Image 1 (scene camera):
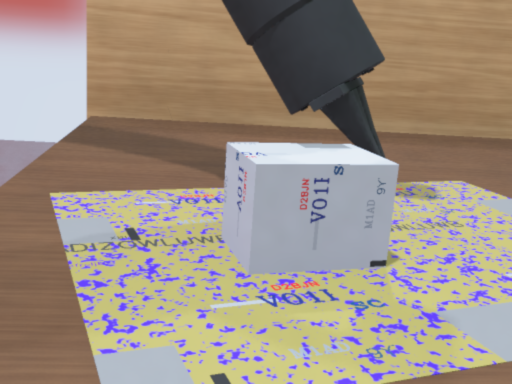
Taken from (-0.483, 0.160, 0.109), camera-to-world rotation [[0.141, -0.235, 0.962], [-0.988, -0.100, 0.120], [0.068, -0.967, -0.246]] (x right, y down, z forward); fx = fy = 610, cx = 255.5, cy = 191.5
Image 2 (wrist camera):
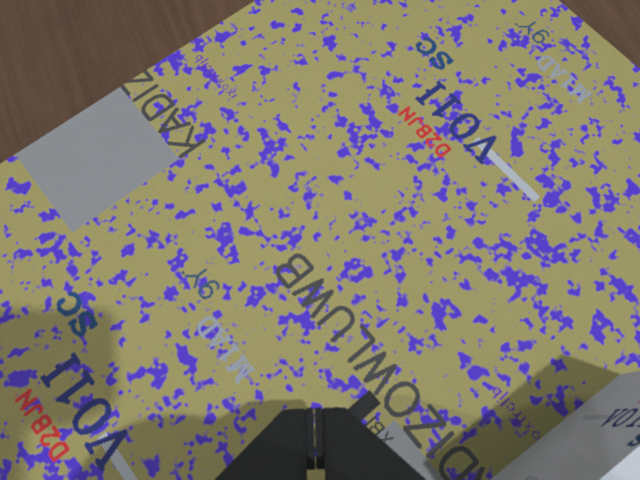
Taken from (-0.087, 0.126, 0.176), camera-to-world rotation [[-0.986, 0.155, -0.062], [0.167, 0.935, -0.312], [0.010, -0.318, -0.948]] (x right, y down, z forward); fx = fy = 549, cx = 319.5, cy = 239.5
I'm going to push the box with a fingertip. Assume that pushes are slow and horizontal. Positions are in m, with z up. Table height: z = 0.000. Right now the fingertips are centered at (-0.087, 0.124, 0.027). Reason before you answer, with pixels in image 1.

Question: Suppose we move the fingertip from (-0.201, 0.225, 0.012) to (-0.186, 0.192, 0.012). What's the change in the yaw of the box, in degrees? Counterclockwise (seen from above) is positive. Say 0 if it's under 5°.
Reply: Center of mass: (304, 203)
Path: (191, 235) to (262, 232)
Looking along the push, its line passes 0.001 m right of the center of mass.
That leaves almost no lever to turn it.
Answer: 0
